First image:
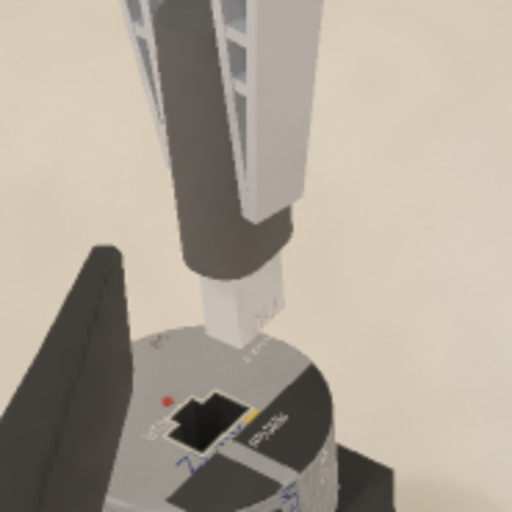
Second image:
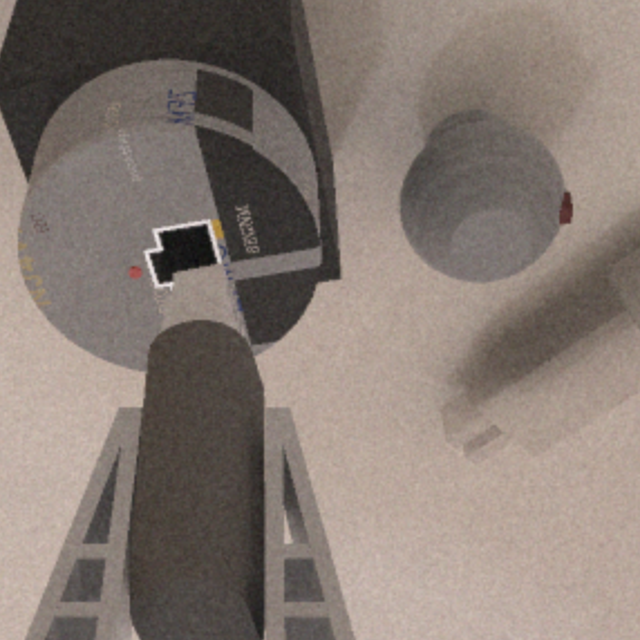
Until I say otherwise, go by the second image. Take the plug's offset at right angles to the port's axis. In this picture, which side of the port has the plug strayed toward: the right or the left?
It has strayed toward the right.
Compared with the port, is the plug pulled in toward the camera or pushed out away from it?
Pulled in
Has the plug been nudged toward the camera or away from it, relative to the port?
Toward it
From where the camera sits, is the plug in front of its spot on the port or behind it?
in front
